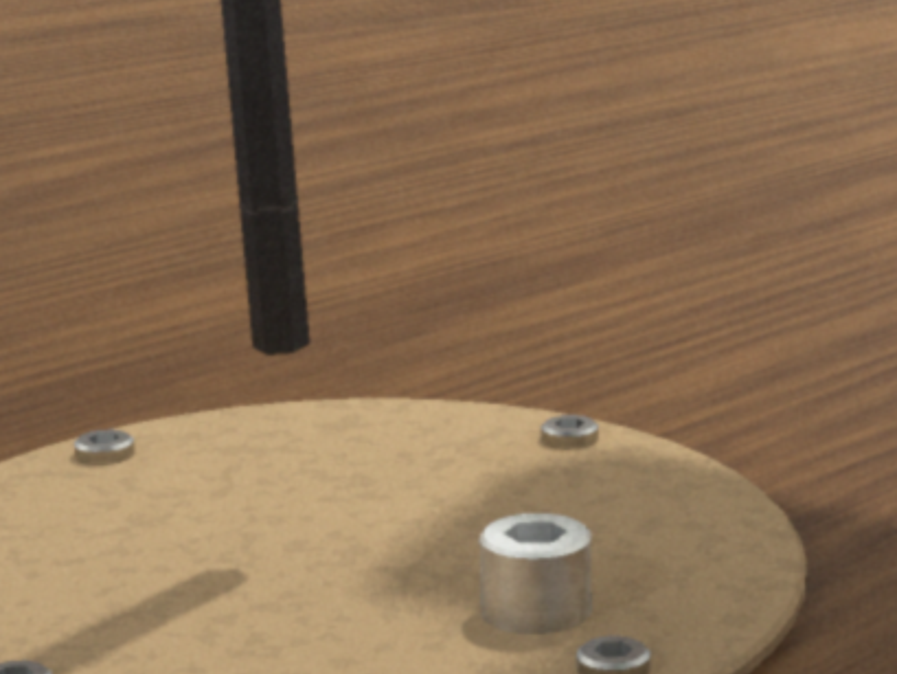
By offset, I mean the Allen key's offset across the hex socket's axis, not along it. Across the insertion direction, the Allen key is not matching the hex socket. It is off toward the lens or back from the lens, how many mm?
Back from the lens, 20.0 mm.
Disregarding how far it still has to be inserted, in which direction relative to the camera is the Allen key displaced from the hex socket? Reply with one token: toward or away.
away
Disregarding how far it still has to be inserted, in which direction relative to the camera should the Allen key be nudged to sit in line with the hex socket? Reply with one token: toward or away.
toward
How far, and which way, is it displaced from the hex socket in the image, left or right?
23.5 mm left
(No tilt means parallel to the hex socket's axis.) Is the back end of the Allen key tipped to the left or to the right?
left
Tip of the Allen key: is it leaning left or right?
Right.
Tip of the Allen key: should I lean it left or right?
Left.
